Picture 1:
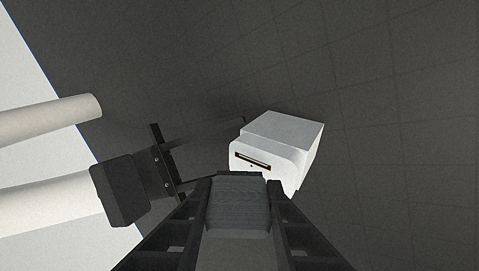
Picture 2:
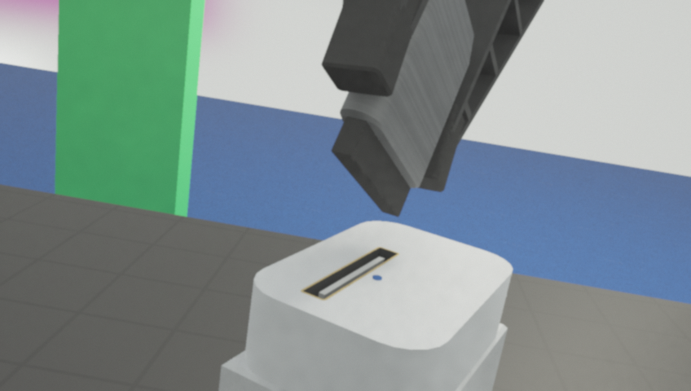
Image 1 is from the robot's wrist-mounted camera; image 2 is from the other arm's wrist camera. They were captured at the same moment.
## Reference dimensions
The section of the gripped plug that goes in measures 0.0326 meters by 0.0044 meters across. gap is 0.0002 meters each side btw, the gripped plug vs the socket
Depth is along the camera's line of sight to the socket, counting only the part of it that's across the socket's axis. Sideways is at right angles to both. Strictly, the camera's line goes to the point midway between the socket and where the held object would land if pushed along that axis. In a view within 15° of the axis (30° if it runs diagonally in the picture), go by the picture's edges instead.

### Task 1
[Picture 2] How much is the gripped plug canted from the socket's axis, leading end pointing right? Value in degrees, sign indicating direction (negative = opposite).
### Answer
-13.1
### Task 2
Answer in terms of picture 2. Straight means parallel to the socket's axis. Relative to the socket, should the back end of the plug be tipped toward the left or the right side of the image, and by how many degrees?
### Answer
Toward the left side, 13.1 degrees
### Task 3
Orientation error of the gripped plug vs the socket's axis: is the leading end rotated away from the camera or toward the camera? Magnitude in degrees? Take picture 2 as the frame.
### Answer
toward, 30.0°
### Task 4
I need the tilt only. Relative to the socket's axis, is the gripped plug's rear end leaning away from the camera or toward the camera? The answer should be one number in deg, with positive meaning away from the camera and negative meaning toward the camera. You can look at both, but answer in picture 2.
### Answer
30.0
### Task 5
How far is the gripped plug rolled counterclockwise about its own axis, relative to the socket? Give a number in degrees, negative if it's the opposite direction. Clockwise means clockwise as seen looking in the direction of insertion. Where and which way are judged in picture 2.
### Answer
0.0
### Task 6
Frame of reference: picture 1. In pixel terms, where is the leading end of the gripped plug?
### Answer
[239, 173]
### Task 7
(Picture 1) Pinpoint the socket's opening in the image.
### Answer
[251, 160]
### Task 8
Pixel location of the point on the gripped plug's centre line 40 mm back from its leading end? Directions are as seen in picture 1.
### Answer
[238, 223]
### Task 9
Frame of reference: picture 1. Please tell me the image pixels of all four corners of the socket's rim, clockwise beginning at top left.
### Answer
[235, 151], [271, 166], [270, 170], [235, 156]
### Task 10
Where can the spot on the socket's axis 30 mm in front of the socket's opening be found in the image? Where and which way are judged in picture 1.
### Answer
[229, 182]
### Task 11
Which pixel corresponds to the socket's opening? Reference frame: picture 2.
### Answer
[355, 270]
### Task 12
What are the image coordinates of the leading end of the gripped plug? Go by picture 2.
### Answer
[368, 187]
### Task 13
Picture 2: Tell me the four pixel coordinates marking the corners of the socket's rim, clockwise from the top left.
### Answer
[302, 291], [379, 247], [398, 253], [323, 299]
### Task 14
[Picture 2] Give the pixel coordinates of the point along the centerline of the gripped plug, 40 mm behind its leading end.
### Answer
[439, 20]
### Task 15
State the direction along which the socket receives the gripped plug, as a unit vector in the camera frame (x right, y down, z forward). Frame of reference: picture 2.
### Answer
[-0.15, 0.95, 0.28]
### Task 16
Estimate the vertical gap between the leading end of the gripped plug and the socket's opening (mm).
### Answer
18.0 mm
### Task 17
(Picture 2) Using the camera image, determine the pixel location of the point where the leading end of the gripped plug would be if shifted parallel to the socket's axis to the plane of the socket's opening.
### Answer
[354, 270]
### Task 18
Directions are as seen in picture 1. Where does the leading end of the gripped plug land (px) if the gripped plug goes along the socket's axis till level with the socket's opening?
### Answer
[251, 160]
